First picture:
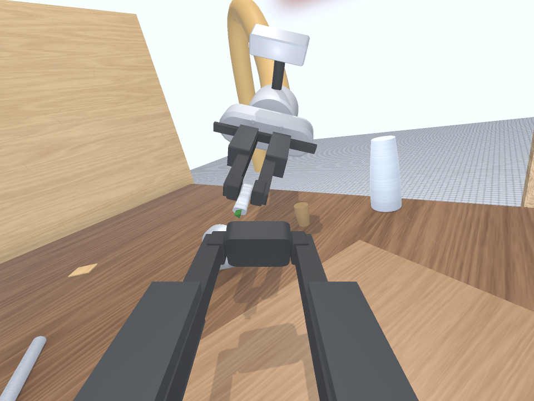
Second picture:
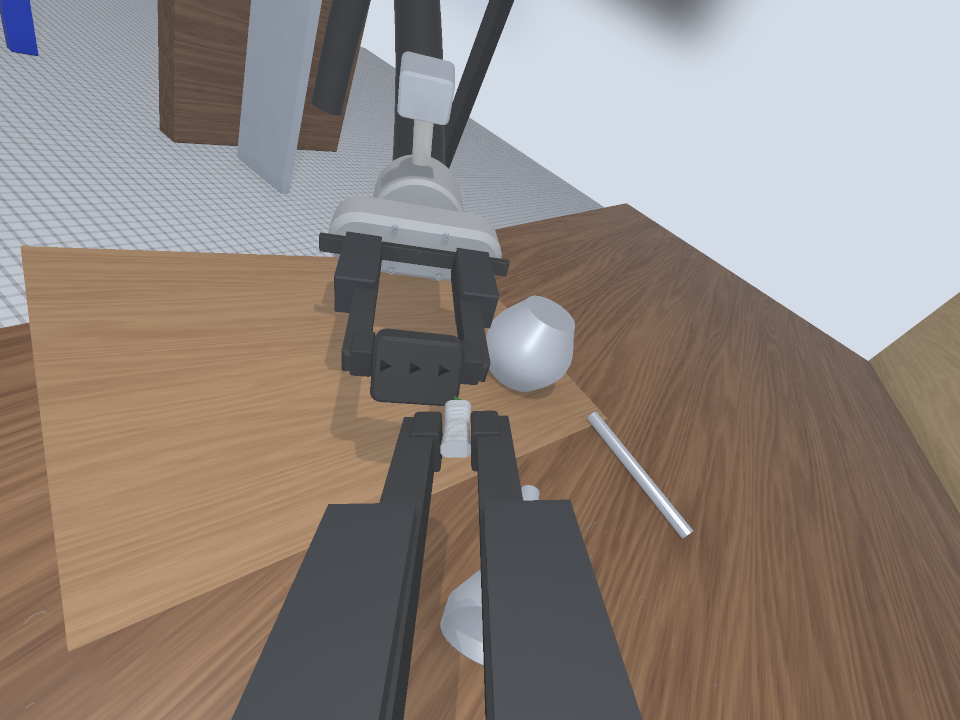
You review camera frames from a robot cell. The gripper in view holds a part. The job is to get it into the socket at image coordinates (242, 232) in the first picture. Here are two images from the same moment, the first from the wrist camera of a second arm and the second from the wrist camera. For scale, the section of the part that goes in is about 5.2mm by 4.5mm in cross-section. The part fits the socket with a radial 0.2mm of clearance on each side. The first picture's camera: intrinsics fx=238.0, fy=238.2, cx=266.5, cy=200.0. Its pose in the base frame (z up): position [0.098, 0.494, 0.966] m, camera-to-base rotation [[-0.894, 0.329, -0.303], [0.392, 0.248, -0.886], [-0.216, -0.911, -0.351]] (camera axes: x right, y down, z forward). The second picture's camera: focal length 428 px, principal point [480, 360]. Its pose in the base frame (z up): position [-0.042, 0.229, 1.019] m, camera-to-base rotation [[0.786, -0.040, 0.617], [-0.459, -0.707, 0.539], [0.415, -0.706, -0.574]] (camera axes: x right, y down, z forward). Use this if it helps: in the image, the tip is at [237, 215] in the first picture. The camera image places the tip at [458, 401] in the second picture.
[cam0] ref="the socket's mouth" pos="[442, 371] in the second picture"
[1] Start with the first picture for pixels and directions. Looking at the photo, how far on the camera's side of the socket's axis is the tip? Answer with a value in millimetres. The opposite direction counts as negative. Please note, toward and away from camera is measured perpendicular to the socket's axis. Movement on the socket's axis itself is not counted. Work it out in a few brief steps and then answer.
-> The first picture: tip at [237, 215], socket at [242, 232]
The second picture: tip at [458, 401], socket at [442, 371]
Let g be the gap along the axis, d the offset away from the first picture's camera, and s the offset to the right in the first picture
s ≈ -4.7 mm
In the first picture it looks 12.5 mm out along the axis: 0.79 g - 0.61 d - 0.01 s = 12.5
In the second picture it looks 14.6 mm out along the axis: 0.35 g + 0.91 d - 0.23 s = 14.6
Solving: g = 21.0 mm, d = 6.8 mm
Final answer: -6.8
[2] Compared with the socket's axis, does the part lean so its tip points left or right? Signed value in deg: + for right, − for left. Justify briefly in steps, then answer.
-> Tip at [237, 215]
30 mm back along its center line: [245, 192]
If it were straight, that would be at [240, 190]
The difference has a component of 5.3 px right
At about 1.14 px/mm, that's 5.3 / 1.14 = 4.6 mm
Its tail end leans asin(4.6 / 30) = 9° that way, so its tip points left
Final answer: -9
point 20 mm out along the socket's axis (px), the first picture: [244, 211]
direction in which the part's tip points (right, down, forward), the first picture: [-0.15, 0.64, -0.75]
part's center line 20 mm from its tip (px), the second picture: [457, 424]
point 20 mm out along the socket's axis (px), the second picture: [447, 386]
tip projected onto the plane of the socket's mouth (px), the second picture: [452, 384]
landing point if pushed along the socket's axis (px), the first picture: [235, 237]
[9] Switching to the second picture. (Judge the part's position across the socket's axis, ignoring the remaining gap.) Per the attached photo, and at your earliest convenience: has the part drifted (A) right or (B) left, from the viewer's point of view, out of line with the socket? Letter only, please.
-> A
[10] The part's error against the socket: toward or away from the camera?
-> Away
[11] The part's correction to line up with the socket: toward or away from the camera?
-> Toward
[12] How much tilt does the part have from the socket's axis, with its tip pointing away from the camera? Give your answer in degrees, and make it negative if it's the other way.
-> -1
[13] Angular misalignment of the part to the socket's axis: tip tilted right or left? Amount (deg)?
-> 9° right
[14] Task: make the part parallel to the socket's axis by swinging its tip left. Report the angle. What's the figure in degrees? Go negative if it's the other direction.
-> 9
